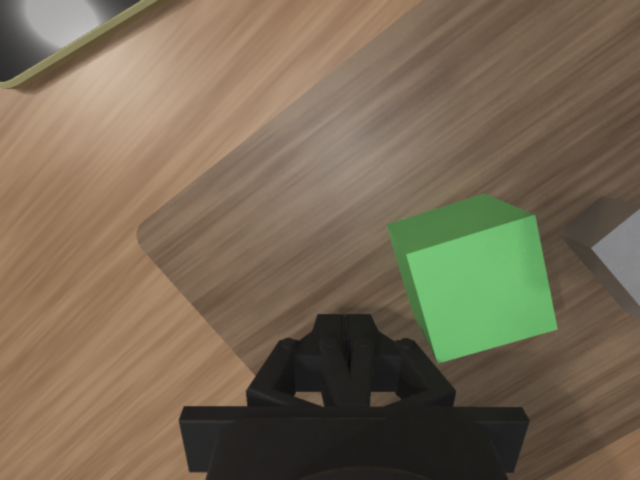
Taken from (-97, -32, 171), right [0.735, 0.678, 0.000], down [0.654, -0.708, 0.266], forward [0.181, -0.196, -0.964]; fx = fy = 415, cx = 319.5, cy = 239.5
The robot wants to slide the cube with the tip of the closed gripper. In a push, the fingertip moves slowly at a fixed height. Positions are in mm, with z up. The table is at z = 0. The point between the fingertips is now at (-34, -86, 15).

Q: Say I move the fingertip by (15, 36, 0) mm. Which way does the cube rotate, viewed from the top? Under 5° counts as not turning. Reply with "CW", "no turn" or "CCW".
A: CCW

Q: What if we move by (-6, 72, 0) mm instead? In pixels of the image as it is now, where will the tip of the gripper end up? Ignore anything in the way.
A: (463, 195)
